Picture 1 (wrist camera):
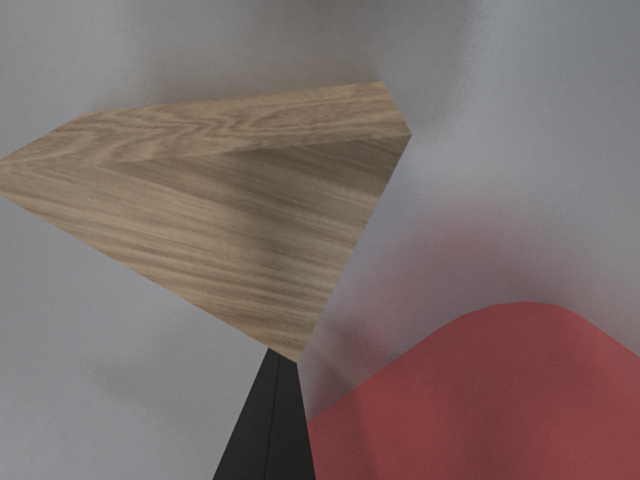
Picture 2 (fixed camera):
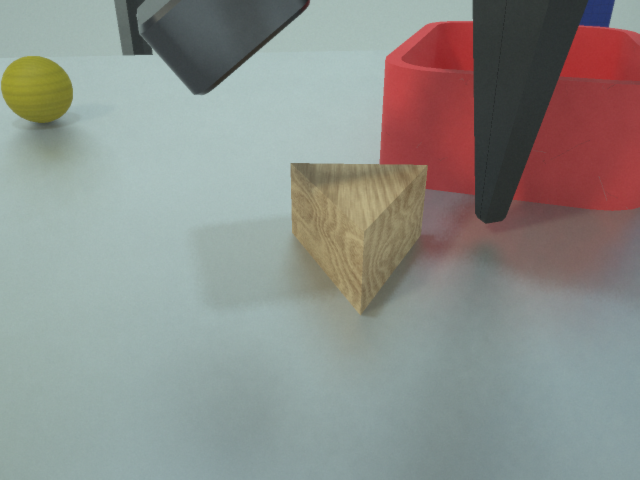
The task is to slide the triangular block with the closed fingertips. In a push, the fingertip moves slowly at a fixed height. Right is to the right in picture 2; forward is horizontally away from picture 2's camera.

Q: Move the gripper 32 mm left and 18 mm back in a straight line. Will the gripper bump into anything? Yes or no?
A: Yes
